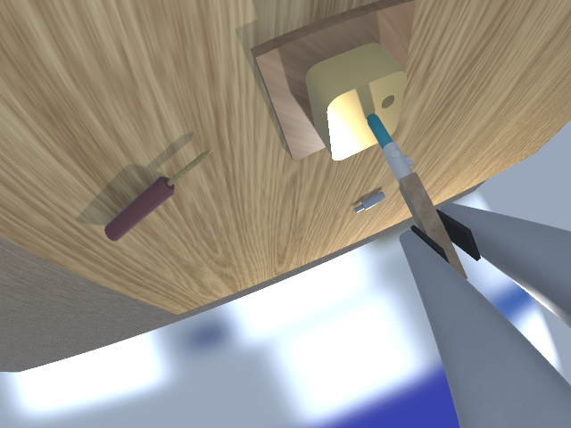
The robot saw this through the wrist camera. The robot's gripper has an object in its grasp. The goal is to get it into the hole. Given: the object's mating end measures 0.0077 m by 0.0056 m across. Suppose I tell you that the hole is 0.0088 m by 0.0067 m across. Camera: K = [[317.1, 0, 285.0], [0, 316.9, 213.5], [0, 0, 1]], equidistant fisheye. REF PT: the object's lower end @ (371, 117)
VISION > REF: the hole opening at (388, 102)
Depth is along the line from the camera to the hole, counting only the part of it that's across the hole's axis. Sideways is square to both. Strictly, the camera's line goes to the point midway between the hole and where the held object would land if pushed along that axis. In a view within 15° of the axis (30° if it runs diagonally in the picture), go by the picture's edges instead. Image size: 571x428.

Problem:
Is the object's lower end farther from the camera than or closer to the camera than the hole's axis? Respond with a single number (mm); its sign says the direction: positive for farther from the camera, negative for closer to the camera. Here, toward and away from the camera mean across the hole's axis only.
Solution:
2.1
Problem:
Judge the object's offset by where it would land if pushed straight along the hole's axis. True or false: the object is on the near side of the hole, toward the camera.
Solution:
False
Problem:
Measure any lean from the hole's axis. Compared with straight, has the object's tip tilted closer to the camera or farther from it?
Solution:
Farther from the camera.
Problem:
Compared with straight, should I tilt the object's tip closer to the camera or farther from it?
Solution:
Closer to the camera.
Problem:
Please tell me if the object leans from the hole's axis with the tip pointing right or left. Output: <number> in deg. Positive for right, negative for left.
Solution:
4
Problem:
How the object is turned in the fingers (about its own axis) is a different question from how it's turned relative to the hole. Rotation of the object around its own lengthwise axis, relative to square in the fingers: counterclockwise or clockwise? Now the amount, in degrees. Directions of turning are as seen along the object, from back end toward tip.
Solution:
Can't tell exactly from this view: somewhere between 20° clockwise and 9° counterclockwise. A closer look or another angle would help.
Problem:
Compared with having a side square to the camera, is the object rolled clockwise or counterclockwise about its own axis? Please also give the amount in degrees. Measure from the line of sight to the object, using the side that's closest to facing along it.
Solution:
Unclear from this view: somewhere between 33° clockwise and 5° clockwise. A closer look or another angle would help.
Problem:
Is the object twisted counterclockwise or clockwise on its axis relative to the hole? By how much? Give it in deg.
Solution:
Can't tell exactly from this view: probably between 5° clockwise and 24° counterclockwise. A closer look or another angle would help.
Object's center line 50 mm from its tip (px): (424, 213)
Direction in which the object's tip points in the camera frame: [-0.31, -0.87, 0.38]
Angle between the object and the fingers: 53°
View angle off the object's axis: 59°
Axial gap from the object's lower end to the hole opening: 0.4 mm
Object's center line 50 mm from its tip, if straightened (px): (431, 210)
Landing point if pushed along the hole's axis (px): (370, 117)
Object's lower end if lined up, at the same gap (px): (388, 102)
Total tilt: 5°
